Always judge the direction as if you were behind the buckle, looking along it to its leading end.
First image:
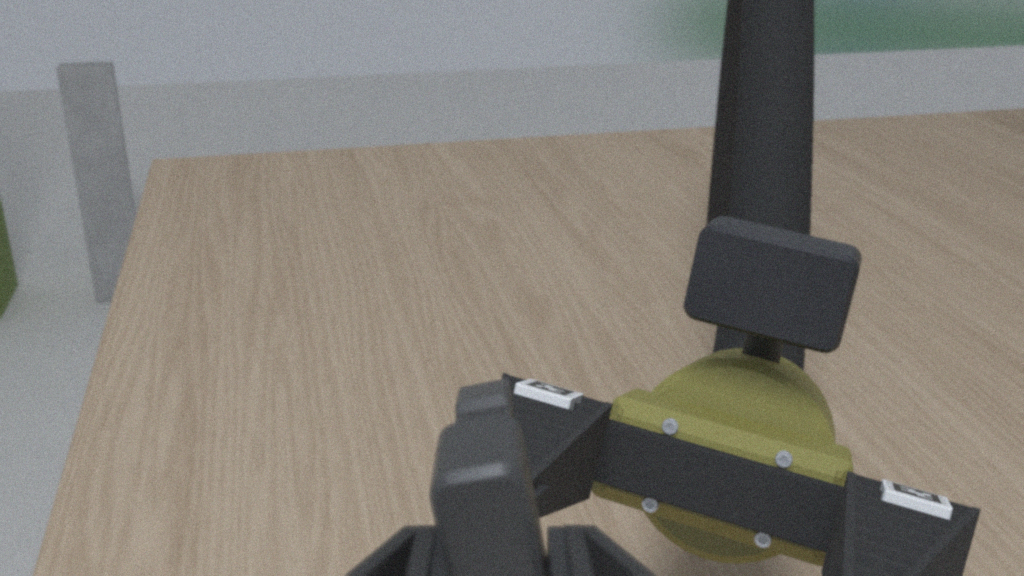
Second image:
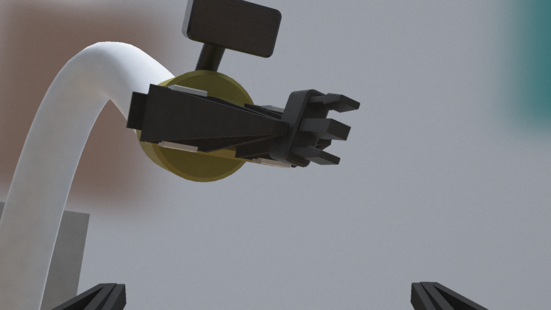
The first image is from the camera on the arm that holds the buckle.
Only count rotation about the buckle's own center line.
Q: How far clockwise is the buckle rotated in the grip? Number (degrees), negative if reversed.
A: -11

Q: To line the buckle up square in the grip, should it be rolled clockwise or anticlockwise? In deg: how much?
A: Clockwise, 11°
